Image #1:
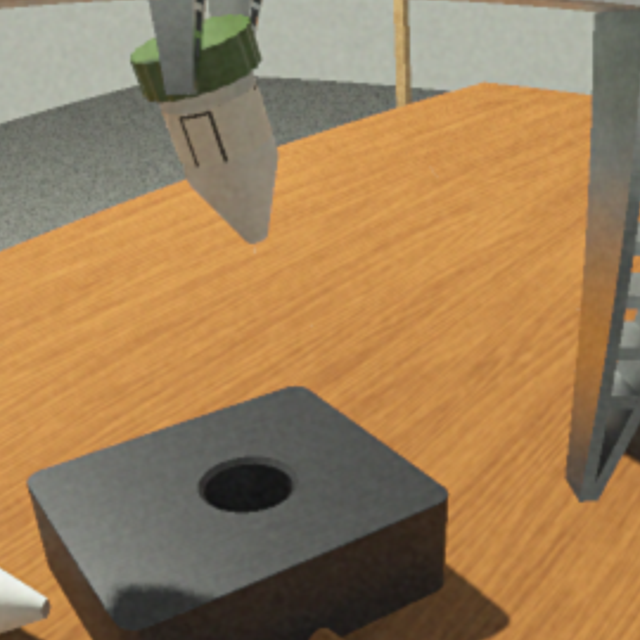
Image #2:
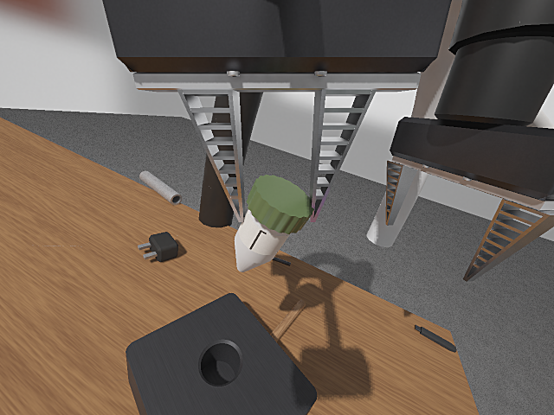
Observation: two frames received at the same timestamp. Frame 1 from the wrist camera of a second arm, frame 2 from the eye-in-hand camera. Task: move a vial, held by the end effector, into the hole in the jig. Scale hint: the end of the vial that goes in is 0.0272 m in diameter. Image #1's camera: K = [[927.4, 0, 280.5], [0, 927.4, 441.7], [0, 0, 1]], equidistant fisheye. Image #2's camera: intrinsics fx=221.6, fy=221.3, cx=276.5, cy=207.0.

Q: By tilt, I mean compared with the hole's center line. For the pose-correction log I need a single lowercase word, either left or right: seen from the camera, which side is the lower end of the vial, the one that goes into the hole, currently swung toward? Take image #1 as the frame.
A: right
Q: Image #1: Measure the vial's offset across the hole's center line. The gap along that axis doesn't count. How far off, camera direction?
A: 3 mm too close to the camera.
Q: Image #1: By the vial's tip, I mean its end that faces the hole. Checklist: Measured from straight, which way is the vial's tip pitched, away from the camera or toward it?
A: The tip is pitched 9° away from the camera.
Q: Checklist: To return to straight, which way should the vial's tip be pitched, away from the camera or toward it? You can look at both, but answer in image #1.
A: The tip should be pitched 9° toward the camera.
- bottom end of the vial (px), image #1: (256, 237)
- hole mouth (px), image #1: (247, 483)
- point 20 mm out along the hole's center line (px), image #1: (242, 433)
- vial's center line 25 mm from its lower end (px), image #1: (232, 164)
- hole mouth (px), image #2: (221, 361)
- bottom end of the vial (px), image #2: (241, 267)
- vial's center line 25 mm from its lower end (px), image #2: (256, 243)
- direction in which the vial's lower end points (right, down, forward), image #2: [-0.43, 0.73, 0.53]
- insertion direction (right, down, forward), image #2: [-0.23, 0.87, 0.43]
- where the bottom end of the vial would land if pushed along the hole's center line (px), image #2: (224, 347)
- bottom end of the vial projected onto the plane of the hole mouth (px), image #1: (276, 486)
